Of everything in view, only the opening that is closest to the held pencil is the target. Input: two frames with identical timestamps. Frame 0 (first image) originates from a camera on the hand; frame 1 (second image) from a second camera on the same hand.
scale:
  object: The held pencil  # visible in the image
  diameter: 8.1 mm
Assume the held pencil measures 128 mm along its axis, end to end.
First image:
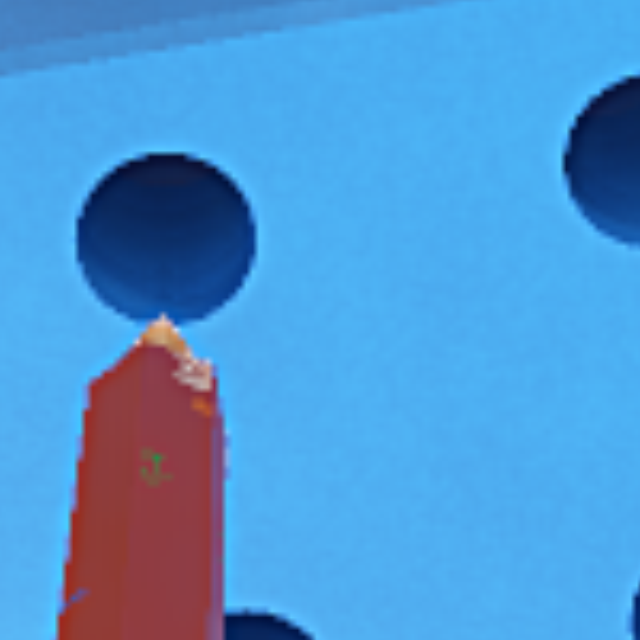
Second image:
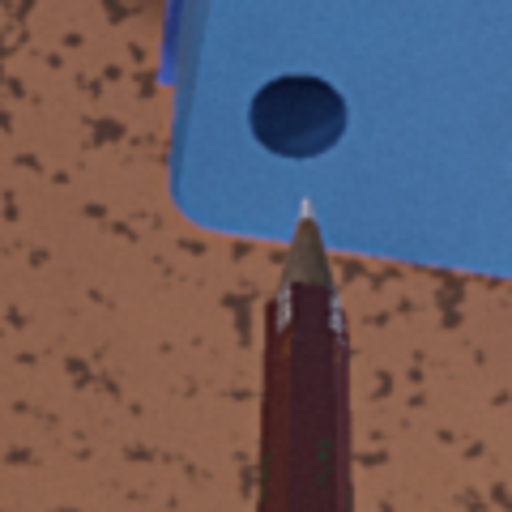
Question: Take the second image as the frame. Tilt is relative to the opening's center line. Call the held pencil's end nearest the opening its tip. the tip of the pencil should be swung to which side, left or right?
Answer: left
